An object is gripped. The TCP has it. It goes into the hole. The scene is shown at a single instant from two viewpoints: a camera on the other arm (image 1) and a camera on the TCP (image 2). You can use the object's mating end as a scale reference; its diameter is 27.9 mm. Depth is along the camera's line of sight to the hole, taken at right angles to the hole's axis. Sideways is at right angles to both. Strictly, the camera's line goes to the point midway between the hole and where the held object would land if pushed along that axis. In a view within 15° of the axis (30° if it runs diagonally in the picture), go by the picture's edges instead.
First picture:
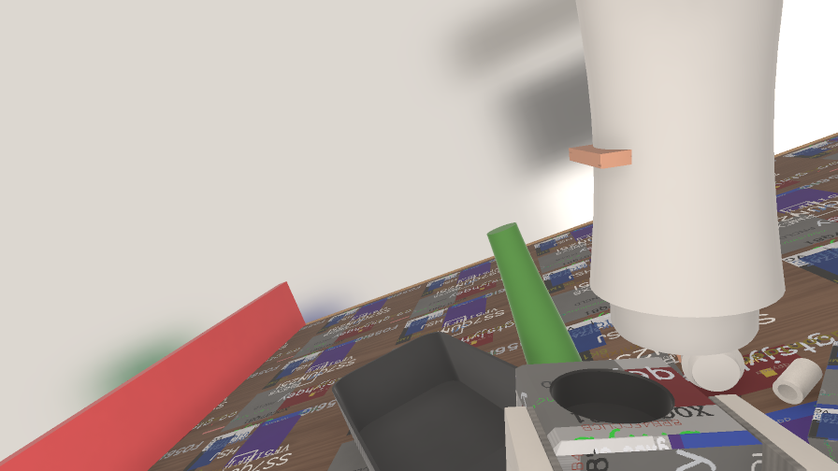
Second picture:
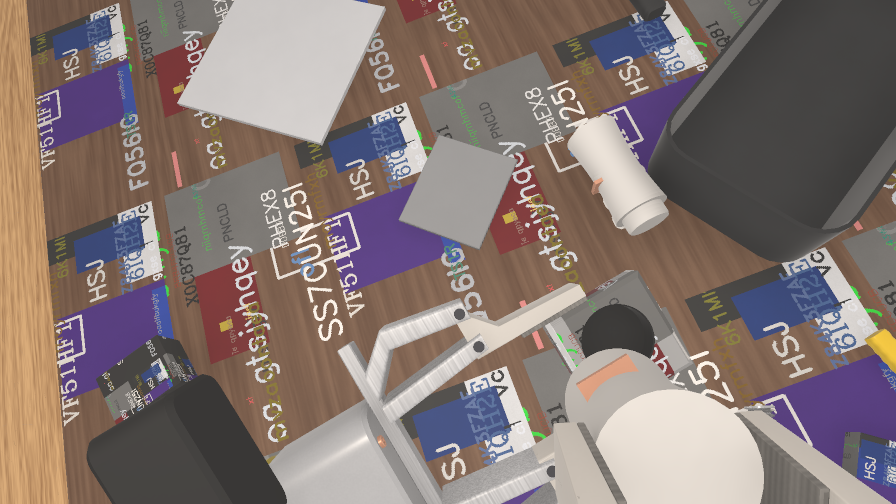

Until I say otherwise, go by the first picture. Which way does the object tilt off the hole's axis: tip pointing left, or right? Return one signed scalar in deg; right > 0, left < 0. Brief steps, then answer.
Tip at [680, 325]
50 mm back along its center line: [675, 84]
If it were straight, that would be at [686, 84]
The difference has a component of 12.1 px left
At about 5.81 px/mm, that's 12.1 / 5.81 = 2.1 mm
Its back end leans asin(2.1 / 50) = 2° that way, so its tip points right
=> 2

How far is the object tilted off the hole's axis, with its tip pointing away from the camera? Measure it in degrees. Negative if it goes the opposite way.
6

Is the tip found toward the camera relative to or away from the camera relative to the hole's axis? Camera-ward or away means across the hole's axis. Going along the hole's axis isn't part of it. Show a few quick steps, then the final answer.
The first picture: tip at [680, 325], hole at [609, 393]
The second picture: tip at [613, 395], hole at [618, 340]
Let g be the gap along the axis, d the offset away from the first picture's camera, and s the offset to the right in the first picture
s ≈ 14.8 mm
In the first picture it looks 15.4 mm out along the axis: 0.9 g + 0.44 d - 0.03 s = 15.4
In the second picture it looks 6.7 mm out along the axis: 0.32 g + 0.79 d + 0.52 s = 6.7
Solving: g = 22.7 mm, d = -10.5 mm
=> toward
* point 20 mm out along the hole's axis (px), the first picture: [609, 316]
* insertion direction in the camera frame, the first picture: [0.06, 0.99, 0.16]
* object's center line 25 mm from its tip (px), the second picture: [627, 412]
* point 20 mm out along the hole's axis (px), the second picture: [634, 349]
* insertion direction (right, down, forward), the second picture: [0.01, 0.01, 1.00]
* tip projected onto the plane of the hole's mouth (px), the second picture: [596, 380]
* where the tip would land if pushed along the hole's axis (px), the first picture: [678, 423]

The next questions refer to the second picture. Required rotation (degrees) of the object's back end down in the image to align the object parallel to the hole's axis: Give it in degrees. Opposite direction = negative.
2
